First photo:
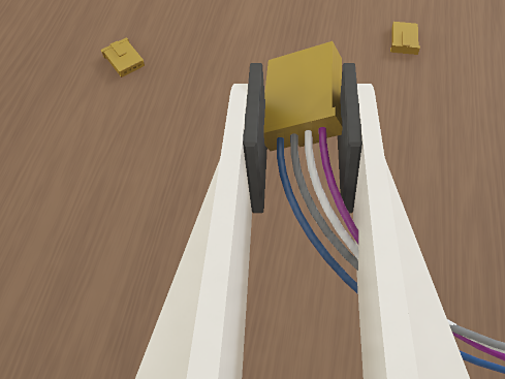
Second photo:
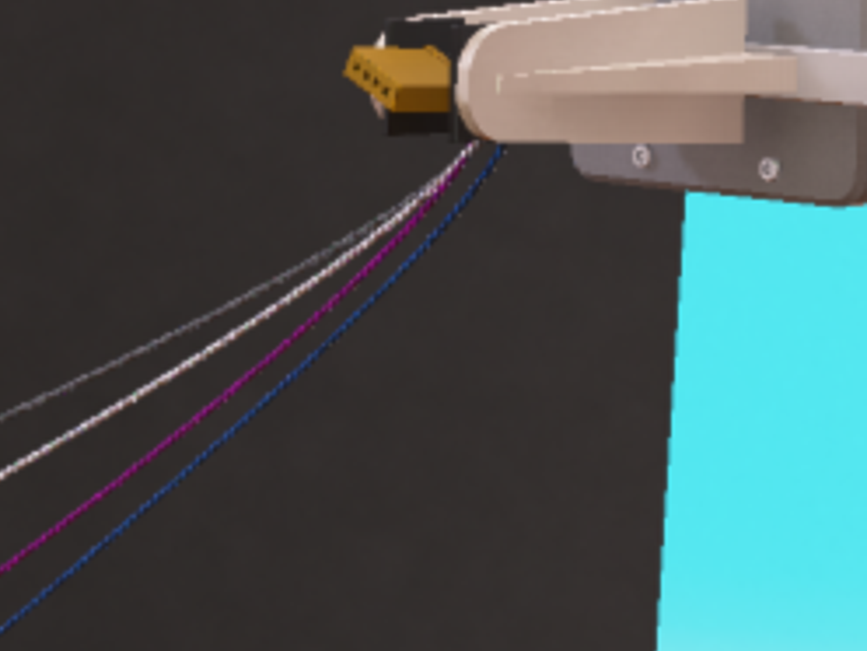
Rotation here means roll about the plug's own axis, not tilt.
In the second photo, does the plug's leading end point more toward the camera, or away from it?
toward
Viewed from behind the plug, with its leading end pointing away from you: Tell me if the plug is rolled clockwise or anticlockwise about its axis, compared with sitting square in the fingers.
anticlockwise
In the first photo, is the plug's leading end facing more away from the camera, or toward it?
away
